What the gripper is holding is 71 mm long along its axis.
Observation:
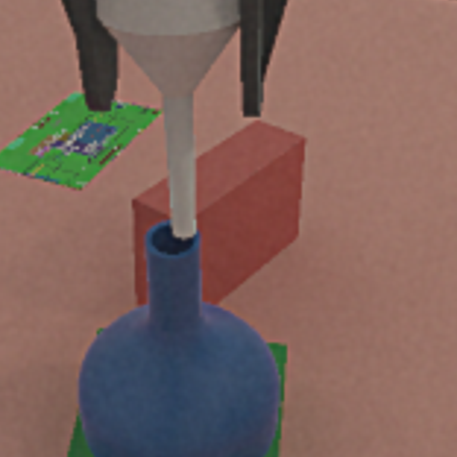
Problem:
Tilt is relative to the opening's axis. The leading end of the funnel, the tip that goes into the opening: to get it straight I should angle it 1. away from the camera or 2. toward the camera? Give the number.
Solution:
1
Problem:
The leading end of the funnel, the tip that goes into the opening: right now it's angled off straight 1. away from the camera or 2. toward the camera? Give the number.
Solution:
2
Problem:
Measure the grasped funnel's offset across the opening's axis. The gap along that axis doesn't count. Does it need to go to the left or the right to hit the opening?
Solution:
left
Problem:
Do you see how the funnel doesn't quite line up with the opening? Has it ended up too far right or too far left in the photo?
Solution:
It's ended up too far right.
